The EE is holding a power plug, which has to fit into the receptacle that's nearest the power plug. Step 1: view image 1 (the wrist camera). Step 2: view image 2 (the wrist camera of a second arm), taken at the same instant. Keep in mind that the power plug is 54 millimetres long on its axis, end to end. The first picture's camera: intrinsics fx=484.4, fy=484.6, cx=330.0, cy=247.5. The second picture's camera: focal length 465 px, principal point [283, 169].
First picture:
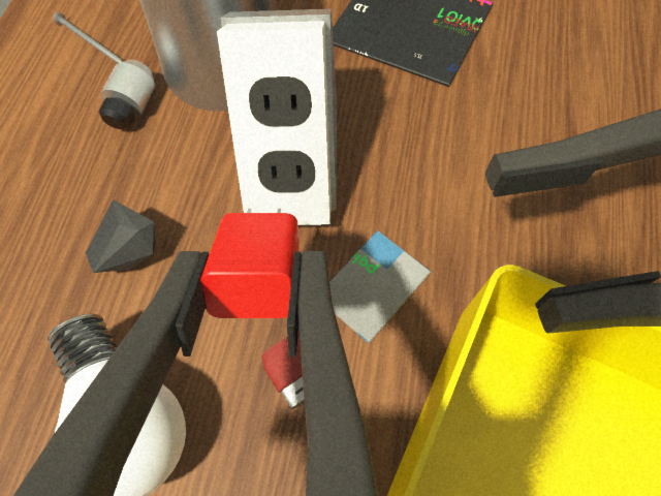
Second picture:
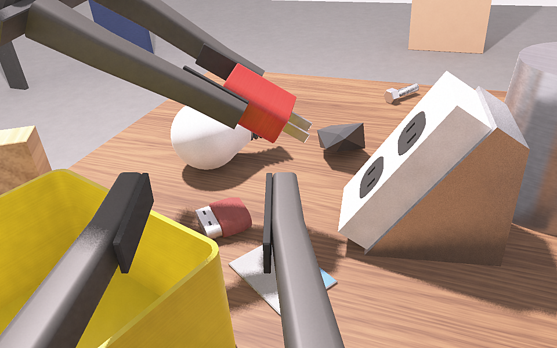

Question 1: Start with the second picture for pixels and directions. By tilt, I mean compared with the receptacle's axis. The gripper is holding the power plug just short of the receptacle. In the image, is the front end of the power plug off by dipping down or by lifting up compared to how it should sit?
up
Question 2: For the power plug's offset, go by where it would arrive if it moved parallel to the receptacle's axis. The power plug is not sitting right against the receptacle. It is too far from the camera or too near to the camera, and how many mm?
Too far from the camera, by 3.6 mm.
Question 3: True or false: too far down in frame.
False
